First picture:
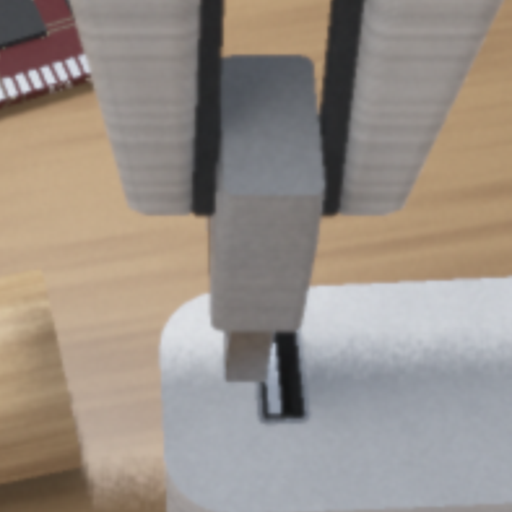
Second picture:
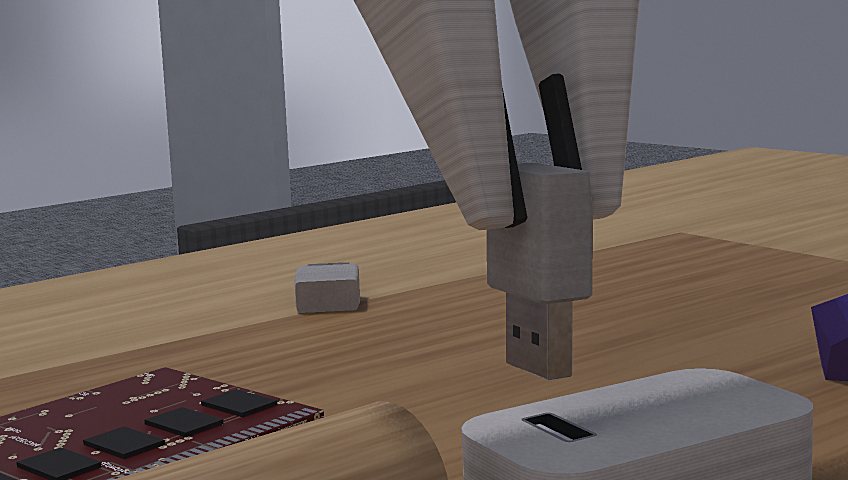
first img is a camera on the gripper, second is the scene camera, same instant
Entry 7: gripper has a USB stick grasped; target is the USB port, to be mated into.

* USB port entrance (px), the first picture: (280, 373)
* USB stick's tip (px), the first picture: (243, 337)
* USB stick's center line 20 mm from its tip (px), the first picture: (259, 208)
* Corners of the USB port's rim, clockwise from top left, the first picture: (256, 331), (296, 329), (305, 418), (263, 420)
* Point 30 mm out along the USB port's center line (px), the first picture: (299, 199)
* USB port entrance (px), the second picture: (558, 427)
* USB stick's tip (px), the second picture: (538, 370)
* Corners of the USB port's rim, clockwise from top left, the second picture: (523, 419), (548, 413), (594, 435), (568, 441)
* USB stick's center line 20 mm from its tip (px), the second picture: (538, 239)
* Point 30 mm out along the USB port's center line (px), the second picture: (554, 238)
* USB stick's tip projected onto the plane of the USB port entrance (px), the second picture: (540, 436)
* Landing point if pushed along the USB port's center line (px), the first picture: (240, 389)
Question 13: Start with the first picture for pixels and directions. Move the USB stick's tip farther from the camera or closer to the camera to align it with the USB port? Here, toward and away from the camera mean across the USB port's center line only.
Farther
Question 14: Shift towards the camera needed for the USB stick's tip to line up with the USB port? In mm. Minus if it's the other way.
-3
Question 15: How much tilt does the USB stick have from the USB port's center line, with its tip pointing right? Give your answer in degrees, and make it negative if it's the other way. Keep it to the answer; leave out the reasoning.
-2
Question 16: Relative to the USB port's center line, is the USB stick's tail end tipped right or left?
Right
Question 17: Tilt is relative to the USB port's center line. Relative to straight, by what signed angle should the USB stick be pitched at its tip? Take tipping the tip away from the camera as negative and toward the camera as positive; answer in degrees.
-2°
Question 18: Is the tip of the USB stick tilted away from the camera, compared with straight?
No
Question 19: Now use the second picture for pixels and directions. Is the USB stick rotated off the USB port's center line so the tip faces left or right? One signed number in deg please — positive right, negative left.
-1
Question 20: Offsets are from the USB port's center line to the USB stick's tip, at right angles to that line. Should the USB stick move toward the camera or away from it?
away
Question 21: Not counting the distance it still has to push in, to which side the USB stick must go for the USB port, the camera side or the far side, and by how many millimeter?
To the far side, 4 mm.
